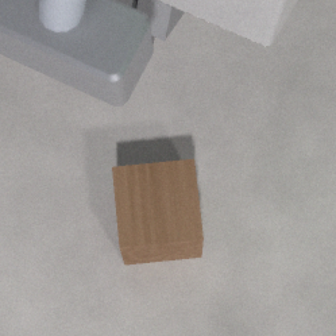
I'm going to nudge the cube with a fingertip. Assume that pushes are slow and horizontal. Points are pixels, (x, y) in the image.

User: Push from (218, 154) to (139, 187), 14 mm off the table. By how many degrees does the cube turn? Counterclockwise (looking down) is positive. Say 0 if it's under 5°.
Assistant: 45
